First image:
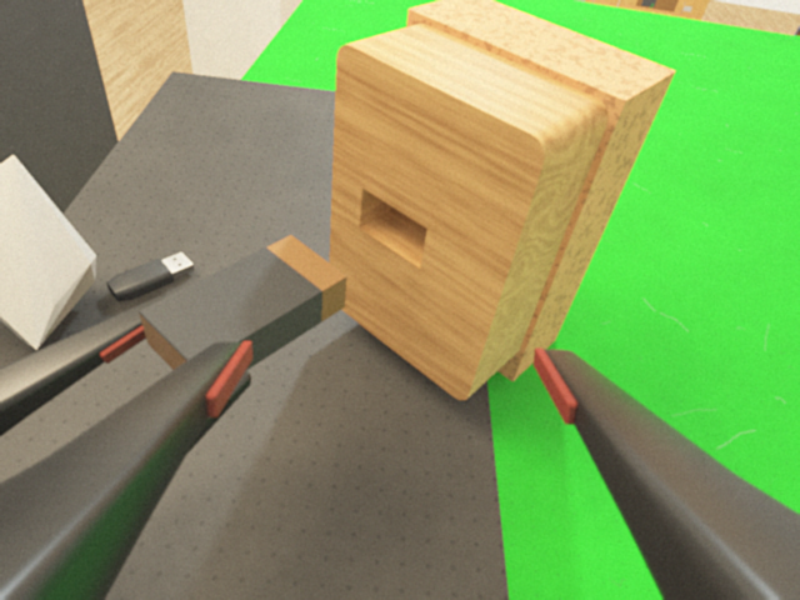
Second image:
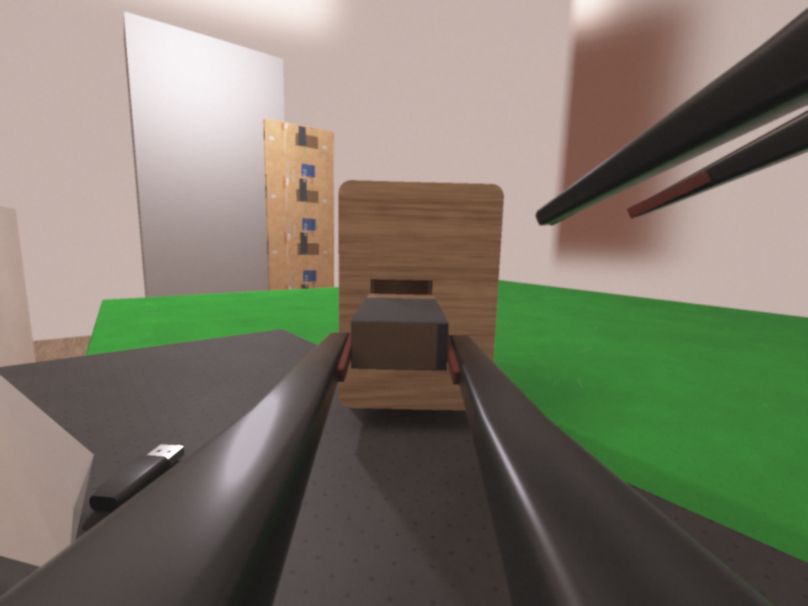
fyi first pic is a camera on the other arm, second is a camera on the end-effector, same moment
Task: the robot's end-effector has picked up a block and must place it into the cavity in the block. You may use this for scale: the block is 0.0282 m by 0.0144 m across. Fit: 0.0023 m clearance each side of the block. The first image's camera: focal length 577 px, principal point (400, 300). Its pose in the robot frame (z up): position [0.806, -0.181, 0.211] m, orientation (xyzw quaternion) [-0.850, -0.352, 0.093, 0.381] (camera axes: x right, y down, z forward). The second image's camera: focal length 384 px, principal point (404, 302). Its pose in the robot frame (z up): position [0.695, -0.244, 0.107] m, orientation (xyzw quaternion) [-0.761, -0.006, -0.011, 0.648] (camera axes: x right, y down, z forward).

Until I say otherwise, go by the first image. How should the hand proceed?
It's lined up and straight, so guide it straight in.
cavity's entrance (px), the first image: (391, 228)
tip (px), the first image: (318, 270)
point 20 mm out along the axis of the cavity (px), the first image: (353, 249)
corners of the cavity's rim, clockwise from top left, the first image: (362, 187), (427, 228), (420, 268), (359, 227)
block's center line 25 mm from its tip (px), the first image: (259, 304)
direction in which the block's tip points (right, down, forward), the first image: [0.67, -0.46, 0.58]
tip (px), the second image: (400, 310)
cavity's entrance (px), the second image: (401, 297)
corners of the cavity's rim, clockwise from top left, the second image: (370, 279), (432, 280), (431, 316), (370, 314)
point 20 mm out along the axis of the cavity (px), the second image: (401, 303)
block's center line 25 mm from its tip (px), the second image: (400, 322)
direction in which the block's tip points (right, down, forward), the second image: [0.00, -0.16, 0.99]
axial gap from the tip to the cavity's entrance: 3.7 cm
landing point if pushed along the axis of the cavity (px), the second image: (400, 298)
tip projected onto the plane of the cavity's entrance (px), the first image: (390, 228)
